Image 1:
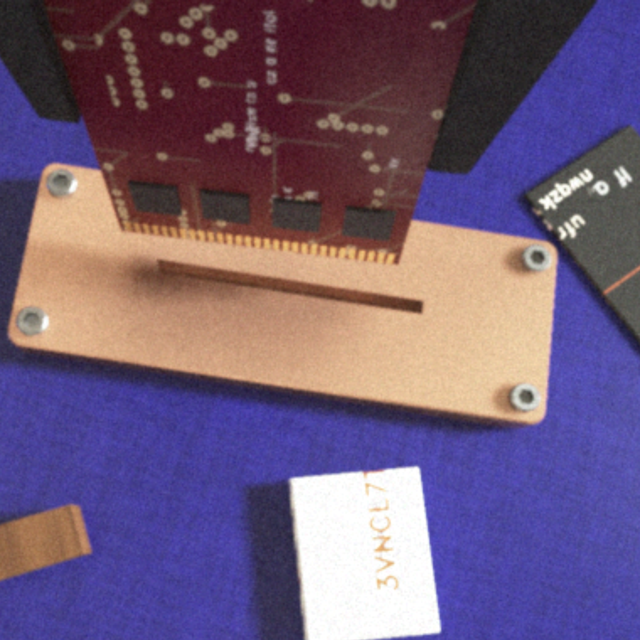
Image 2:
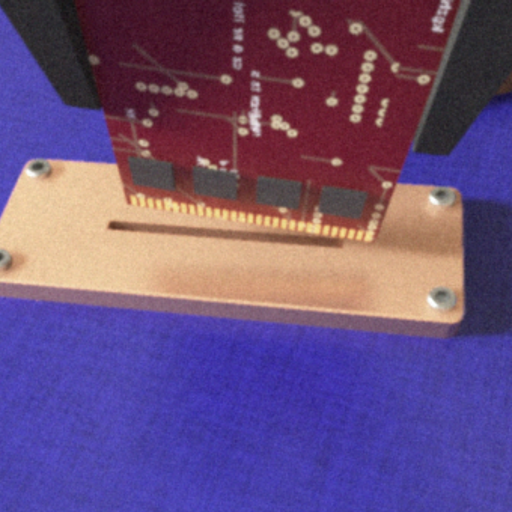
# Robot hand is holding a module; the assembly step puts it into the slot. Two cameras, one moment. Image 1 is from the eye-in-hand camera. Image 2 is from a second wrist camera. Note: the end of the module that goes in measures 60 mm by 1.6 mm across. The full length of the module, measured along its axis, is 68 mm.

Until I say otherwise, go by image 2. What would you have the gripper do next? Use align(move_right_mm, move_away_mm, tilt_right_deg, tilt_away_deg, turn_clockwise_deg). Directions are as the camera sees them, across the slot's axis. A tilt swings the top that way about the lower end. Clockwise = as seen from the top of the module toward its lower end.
align(-7.2, 6.2, -3, 11, -1)
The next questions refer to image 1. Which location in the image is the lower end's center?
(258, 245)
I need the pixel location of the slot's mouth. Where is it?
(289, 286)
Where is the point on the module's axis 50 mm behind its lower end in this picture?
(251, 63)
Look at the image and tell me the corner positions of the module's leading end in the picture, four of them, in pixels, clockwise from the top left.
(127, 226), (394, 258), (393, 265), (125, 232)
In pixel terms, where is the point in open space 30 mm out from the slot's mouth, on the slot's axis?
(305, 232)
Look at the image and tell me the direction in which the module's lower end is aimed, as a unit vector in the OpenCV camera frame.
[0.03, 0.35, 0.94]
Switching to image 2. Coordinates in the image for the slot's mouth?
(223, 234)
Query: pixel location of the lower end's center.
(250, 220)
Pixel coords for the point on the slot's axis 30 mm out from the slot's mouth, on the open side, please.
(211, 140)
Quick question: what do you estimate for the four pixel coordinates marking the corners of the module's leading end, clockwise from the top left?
(132, 199), (371, 236), (370, 242), (131, 205)
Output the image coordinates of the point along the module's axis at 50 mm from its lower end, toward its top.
(257, 55)
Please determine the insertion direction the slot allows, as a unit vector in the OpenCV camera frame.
[0.05, 0.52, 0.85]
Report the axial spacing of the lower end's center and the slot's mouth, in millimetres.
10 mm
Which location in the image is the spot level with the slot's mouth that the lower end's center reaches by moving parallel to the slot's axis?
(253, 249)
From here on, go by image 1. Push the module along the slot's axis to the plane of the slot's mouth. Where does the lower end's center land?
(255, 262)
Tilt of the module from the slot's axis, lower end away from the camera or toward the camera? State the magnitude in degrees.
toward, 9.1 degrees
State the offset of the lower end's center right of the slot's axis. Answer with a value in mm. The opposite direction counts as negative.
-9
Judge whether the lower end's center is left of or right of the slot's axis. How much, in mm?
left, 9 mm
